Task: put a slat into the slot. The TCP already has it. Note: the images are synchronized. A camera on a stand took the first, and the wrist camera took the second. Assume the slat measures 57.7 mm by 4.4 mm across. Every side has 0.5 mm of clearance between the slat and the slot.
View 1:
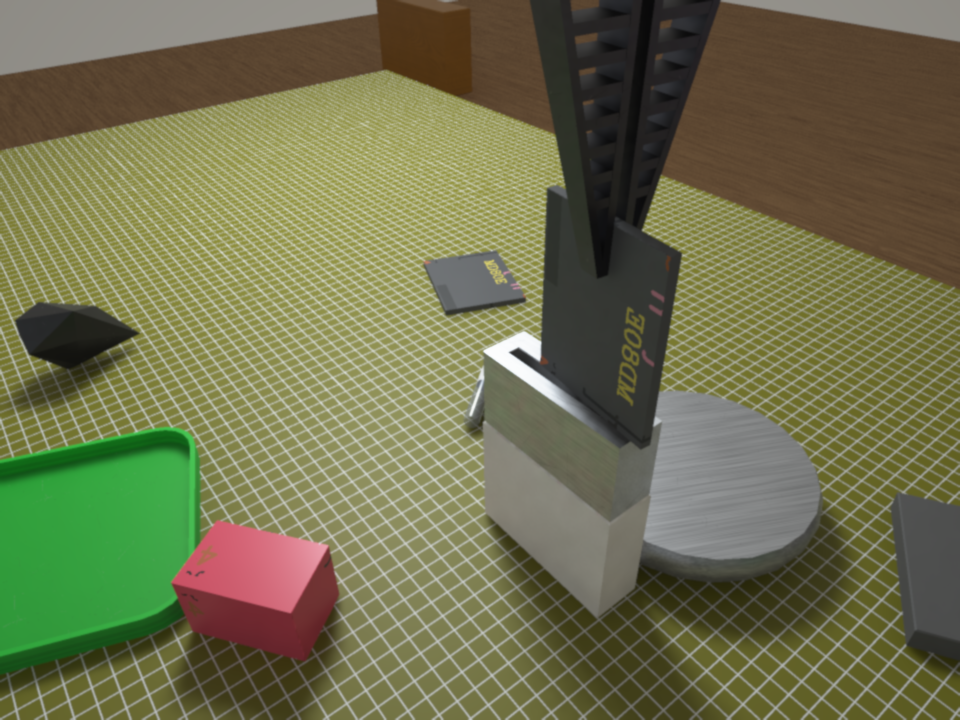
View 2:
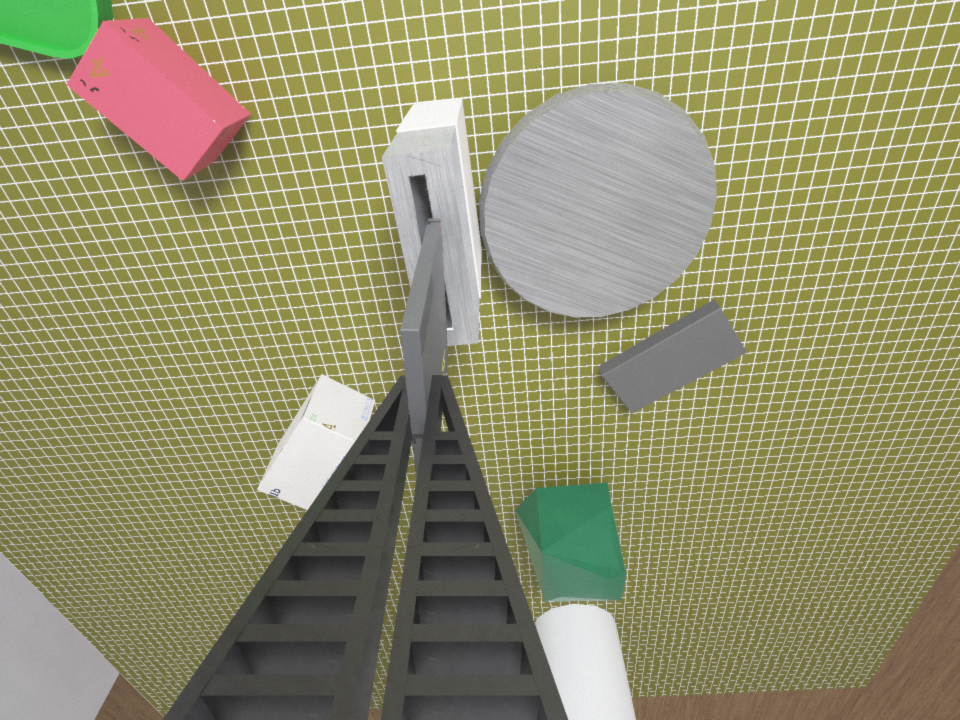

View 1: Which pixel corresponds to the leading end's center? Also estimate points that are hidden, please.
[591, 401]
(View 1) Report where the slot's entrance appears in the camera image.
[564, 384]
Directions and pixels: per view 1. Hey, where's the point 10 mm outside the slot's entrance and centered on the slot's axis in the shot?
[565, 363]
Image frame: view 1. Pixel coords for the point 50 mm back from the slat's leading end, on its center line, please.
[602, 283]
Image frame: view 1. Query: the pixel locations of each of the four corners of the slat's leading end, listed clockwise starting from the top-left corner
[539, 364], [549, 360], [650, 445], [640, 450]
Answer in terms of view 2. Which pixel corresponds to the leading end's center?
[439, 293]
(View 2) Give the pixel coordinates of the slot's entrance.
[432, 259]
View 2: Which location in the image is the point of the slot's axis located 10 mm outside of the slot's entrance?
[430, 271]
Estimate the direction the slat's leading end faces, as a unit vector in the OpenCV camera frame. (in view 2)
[0.00, -0.57, 0.82]
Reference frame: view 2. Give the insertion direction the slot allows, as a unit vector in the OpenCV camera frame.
[0.00, -0.57, 0.82]
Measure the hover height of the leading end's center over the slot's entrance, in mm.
0 mm
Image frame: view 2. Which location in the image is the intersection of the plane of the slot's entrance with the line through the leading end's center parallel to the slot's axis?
[439, 293]
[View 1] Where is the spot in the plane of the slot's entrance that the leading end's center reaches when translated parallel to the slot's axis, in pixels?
[591, 402]
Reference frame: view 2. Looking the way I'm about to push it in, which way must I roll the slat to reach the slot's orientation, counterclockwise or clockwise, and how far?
Counterclockwise, 7°.
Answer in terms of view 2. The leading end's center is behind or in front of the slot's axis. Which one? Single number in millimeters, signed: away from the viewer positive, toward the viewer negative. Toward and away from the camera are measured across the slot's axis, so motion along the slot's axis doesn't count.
13
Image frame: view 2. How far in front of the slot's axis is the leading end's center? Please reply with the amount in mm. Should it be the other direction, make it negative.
-13
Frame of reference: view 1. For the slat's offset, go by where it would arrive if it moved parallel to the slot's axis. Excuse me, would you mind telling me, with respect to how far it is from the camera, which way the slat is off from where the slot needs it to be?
Too near the camera
